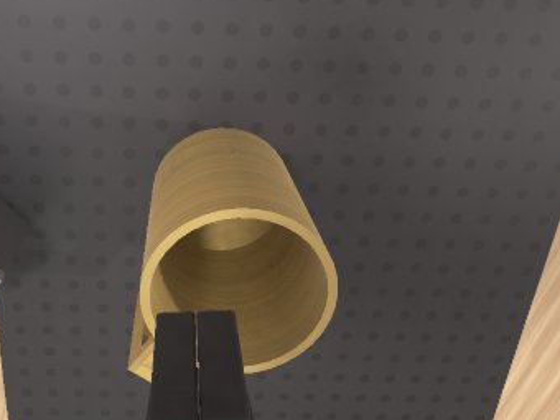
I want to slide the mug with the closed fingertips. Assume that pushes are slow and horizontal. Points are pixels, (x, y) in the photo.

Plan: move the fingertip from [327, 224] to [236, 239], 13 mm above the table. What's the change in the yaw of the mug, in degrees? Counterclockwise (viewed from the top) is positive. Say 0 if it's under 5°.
-19
